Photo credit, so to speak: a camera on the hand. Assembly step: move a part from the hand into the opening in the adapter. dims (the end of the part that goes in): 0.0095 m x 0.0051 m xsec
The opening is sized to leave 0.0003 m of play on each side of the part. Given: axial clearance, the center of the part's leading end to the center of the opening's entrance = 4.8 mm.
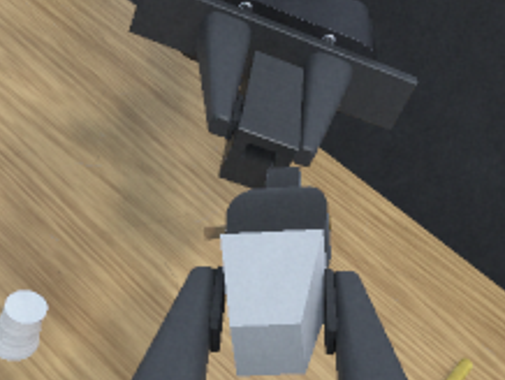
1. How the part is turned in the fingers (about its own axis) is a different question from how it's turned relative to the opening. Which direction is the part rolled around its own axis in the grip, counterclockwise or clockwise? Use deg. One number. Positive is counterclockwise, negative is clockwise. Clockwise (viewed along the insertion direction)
7
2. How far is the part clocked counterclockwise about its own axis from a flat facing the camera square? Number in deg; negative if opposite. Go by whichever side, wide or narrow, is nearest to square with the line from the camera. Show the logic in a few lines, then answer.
Across its leading end, its midline runs from (269, 175) to (300, 174)
Square to the camera, that would run from (269, 173) to (300, 176)
So it's rolled about 10° counterclockwise
=> 10
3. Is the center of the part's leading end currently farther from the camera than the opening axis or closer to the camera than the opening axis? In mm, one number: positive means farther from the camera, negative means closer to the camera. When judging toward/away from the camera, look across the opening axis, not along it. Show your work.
Leading end at (284, 174), opening at (260, 155)
Gap along the axis ≈ 4.8 mm
Pushed straight in, it lands at (285, 165)
Its miss has a component of 6.8 px farther from the camera
Scale that way ≈ 2.76 px/mm
Offset = 6.8 / 2.76 = 2.5 mm
=> 2.5
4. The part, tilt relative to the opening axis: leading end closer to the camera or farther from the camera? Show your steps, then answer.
If it were straight, the part would be seen about 36° from end-on
It's seen about 27° from end-on
Its rear end leans 36 - 27 = 9° closer to the camera, so its leading end points farther from the camera
=> Farther
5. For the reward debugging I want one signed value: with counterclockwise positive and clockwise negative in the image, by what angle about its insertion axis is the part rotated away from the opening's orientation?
27°
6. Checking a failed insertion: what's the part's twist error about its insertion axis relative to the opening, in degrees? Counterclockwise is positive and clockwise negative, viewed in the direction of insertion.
27°
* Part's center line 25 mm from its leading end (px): (280, 219)
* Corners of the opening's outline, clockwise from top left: (247, 142), (279, 153), (272, 168), (241, 156)
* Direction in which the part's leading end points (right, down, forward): [0.04, -0.37, 0.93]
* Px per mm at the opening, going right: 3.4
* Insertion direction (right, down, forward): [0.05, -0.52, 0.86]
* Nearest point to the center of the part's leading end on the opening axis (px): (258, 164)
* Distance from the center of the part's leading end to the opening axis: 8.1 mm
